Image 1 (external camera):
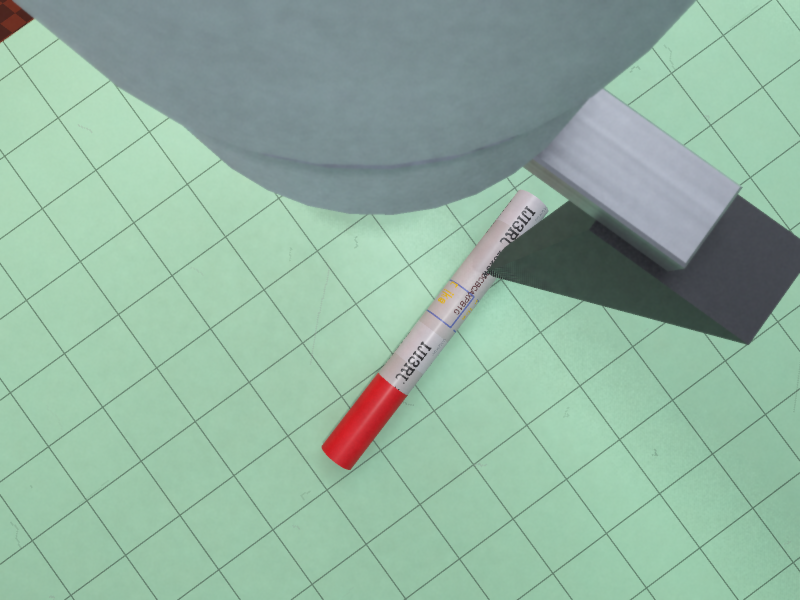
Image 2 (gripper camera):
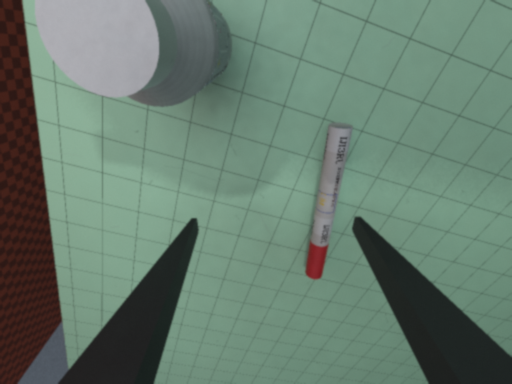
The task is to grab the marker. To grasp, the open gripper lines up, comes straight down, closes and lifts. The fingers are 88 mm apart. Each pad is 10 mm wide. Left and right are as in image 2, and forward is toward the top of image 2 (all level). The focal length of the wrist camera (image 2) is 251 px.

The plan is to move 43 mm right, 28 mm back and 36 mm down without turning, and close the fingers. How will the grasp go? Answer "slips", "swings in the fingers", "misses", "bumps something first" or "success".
misses

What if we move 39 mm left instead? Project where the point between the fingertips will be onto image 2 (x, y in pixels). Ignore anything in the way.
(206, 223)

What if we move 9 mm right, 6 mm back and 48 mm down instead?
(283, 190)

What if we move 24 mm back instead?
(273, 254)

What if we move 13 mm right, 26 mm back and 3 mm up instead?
(295, 261)
